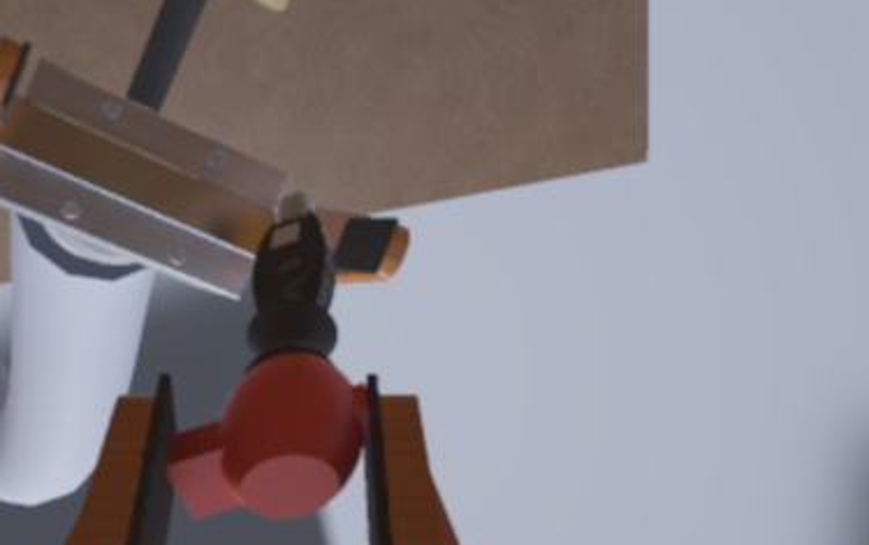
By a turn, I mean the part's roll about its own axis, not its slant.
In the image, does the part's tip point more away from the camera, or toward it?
away
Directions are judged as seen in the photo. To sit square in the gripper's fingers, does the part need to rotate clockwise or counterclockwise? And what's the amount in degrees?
clockwise, 21°
